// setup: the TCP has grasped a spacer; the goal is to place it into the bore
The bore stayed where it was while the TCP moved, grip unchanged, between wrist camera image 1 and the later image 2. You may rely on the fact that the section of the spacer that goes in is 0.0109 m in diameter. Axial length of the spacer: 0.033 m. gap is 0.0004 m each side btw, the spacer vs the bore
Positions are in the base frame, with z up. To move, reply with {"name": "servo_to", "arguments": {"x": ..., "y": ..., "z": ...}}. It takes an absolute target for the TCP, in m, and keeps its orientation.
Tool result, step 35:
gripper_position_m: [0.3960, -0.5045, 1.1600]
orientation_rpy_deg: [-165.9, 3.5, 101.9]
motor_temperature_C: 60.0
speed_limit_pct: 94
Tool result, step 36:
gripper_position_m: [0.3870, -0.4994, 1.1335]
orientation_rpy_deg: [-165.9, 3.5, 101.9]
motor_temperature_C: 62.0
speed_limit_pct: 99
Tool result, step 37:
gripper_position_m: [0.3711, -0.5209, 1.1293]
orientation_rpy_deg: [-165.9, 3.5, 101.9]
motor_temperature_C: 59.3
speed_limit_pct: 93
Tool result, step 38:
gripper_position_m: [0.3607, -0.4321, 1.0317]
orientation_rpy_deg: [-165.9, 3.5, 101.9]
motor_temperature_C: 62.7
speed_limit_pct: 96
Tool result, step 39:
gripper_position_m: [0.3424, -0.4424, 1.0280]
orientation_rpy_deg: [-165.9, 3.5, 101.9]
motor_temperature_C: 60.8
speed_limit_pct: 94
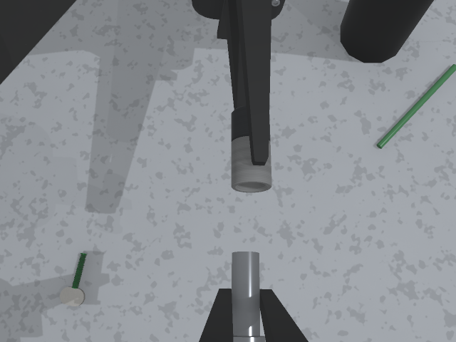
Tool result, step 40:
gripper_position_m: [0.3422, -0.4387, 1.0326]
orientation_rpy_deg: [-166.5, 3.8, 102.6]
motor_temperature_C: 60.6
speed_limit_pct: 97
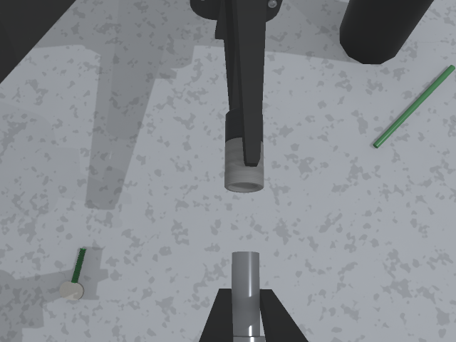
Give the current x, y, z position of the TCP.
[0.3422, -0.4387, 1.0326]
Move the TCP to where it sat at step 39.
{"name": "servo_to", "arguments": {"x": 0.3424, "y": -0.4424, "z": 1.0280}}
